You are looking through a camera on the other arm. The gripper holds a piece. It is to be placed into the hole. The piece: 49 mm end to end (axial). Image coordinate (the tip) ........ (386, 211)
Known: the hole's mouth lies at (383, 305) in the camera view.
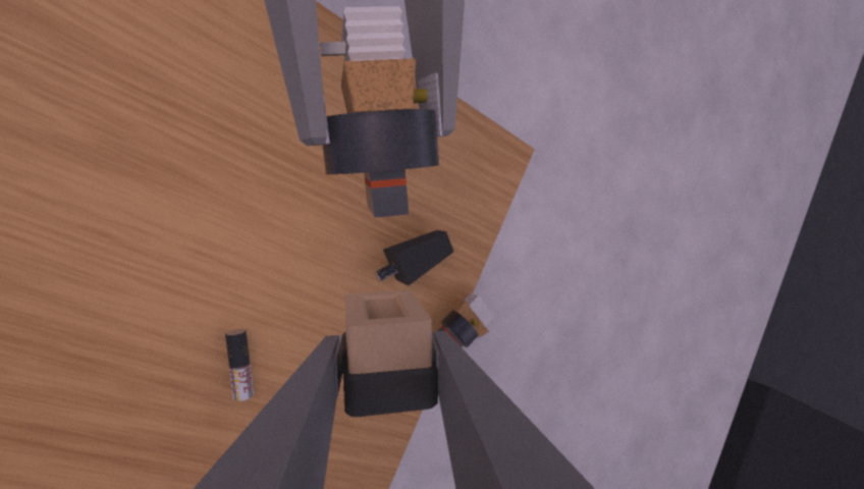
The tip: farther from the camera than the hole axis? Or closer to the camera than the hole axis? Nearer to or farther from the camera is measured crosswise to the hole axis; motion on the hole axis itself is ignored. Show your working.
Tip at (386, 211), hole at (383, 305)
Gap along the axis ≈ 27.9 mm
Pushed straight in, it lands at (389, 308)
Its miss has a component of 3.2 px closer to the camera
Scale that way ≈ 0.89 px/mm
Offset = 3.2 / 0.89 = 3.6 mm
Answer: closer
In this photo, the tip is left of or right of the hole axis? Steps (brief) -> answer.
Tip at (386, 211), hole at (383, 305)
Gap along the axis ≈ 27.9 mm
Pushed straight in, it lands at (389, 308)
Its miss has a component of 5.4 px right
Scale that way ≈ 3.46 px/mm
Offset = 5.4 / 3.46 = 1.6 mm
Answer: right
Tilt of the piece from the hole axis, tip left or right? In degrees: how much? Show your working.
Tip at (386, 211)
30 mm back along its center line: (375, 99)
If it were straight, that would be at (383, 100)
The difference has a component of 8.1 px left
At about 3.75 px/mm, that's 8.1 / 3.75 = 2.2 mm
Its back end leans asin(2.2 / 30) = 4° that way, so its tip points right
Answer: right, 4°
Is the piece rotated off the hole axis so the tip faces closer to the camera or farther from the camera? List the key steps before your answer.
Tip at (386, 211)
30 mm back along its center line: (375, 99)
If it were straight, that would be at (383, 100)
The difference has a component of 1.4 px closer to the camera
At about 0.68 px/mm, that's 1.4 / 0.68 = 2.1 mm
Its back end leans asin(2.1 / 30) = 4° that way, so its tip points farther from the camera
Answer: farther
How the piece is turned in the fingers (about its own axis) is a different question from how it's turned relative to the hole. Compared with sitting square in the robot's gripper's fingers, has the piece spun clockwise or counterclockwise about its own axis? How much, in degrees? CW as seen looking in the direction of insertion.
clockwise, 17°
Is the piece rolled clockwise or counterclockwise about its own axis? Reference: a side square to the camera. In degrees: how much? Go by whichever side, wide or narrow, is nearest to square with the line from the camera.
counterclockwise, 6°
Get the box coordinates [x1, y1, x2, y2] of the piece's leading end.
[368, 205, 407, 217]
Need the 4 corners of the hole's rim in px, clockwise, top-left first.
(363, 296), (394, 295), (406, 315), (369, 318)
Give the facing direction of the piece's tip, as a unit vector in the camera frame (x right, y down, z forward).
[0.08, 0.98, 0.20]
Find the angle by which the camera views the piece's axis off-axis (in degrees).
83°
